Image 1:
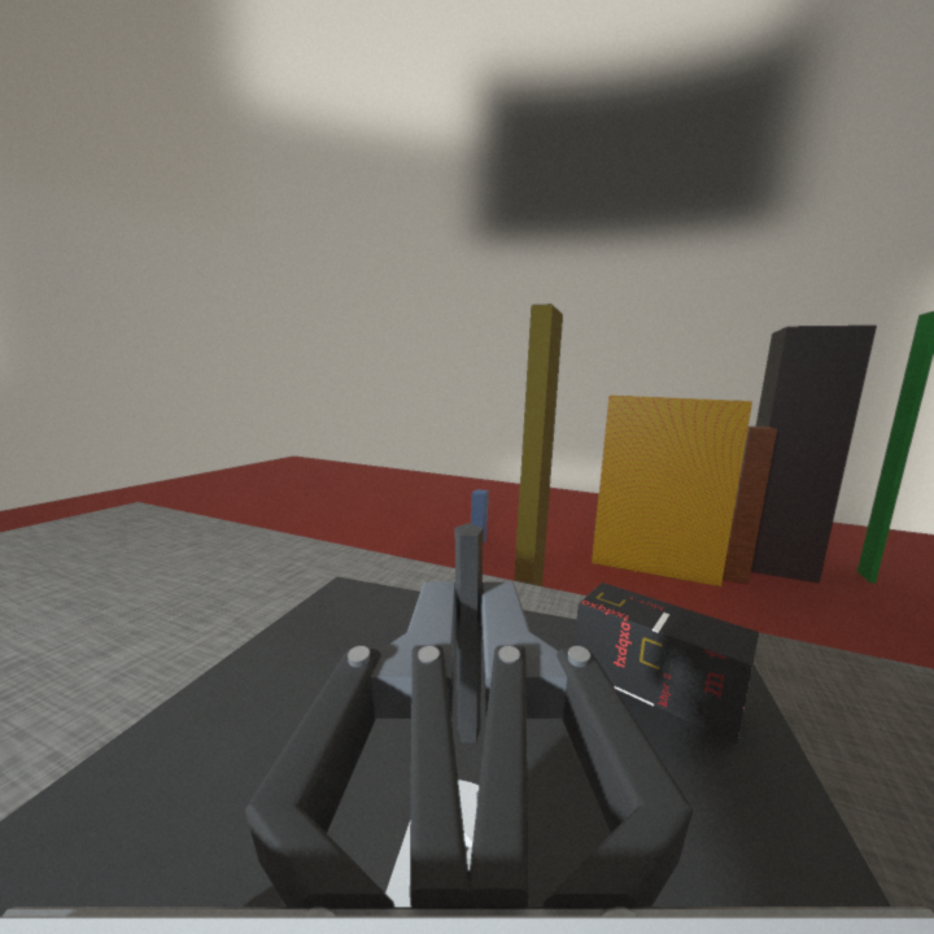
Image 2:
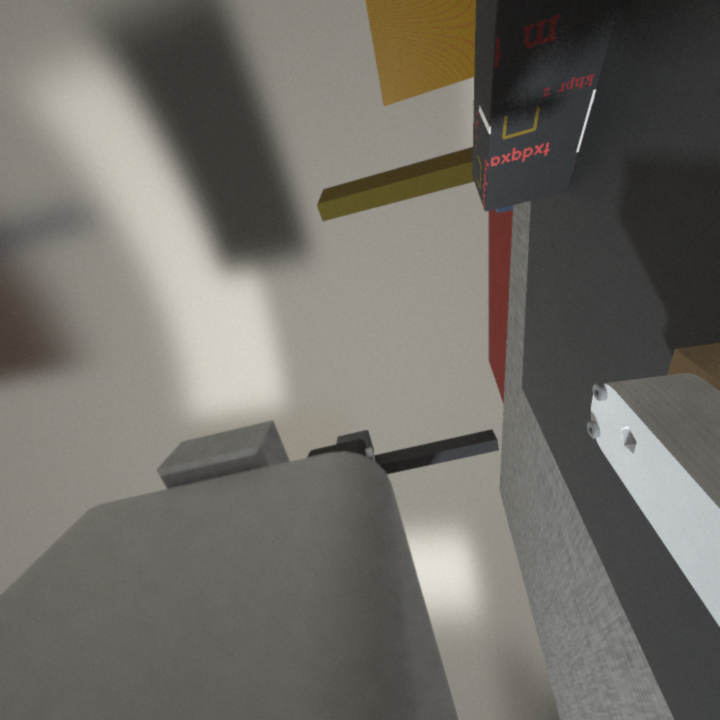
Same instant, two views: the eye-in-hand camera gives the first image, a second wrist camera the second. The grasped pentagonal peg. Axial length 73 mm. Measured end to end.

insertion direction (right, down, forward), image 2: [0.97, -0.15, -0.21]
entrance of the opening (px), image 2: (628, 439)
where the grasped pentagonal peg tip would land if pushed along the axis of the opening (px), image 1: (464, 831)
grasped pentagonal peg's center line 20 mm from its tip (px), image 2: (438, 451)
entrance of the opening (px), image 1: (459, 844)
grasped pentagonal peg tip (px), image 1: (468, 733)

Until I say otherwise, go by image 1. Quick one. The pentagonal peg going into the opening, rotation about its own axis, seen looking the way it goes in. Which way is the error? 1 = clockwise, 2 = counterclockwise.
2

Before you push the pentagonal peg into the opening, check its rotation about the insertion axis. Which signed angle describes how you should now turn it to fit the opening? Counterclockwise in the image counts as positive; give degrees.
-12°

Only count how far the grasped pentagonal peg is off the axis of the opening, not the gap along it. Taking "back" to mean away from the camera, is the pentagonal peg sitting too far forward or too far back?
too far back

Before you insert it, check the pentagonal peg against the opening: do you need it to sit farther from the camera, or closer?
Closer
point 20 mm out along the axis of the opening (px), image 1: (460, 794)
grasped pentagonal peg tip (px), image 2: (494, 439)
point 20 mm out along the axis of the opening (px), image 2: (559, 445)
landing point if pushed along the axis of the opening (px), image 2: (620, 426)
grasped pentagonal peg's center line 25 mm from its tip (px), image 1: (468, 673)
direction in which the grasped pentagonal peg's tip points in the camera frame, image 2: [0.97, -0.24, -0.09]

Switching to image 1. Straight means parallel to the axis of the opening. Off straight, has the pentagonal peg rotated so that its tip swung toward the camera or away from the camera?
Away from the camera

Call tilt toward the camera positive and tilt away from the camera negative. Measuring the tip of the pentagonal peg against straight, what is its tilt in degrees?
-8°

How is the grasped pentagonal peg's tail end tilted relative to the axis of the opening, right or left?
left

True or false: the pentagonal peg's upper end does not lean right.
true
